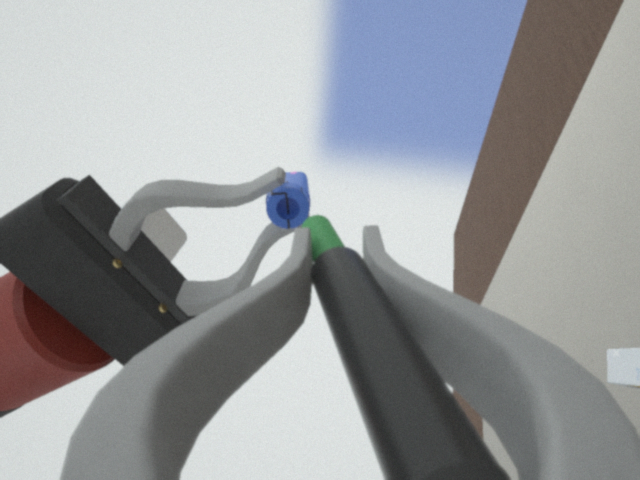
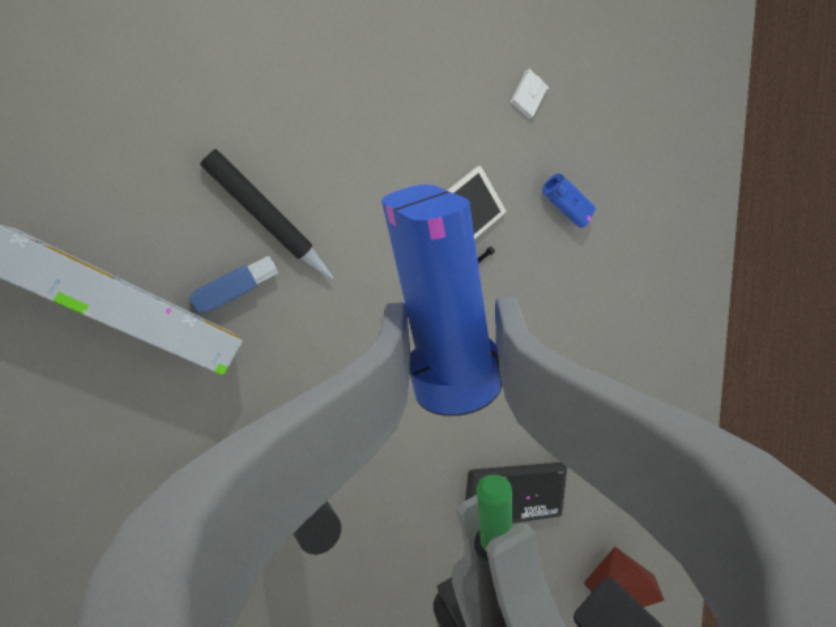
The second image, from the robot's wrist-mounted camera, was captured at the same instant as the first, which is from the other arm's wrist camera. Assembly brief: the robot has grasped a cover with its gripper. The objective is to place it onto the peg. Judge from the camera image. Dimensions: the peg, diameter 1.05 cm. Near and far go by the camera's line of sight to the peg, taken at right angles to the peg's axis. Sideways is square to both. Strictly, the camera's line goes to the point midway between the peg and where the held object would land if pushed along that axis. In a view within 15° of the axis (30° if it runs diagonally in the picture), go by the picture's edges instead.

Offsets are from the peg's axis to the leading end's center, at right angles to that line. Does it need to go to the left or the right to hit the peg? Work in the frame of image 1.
right
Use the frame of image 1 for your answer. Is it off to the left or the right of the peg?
left
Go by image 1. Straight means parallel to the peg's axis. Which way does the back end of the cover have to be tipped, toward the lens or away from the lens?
Toward the lens
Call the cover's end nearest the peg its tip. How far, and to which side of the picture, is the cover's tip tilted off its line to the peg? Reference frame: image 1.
7° to the left
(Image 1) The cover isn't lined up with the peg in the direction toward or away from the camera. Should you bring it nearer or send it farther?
Nearer
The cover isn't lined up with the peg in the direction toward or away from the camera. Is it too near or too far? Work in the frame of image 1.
Too far
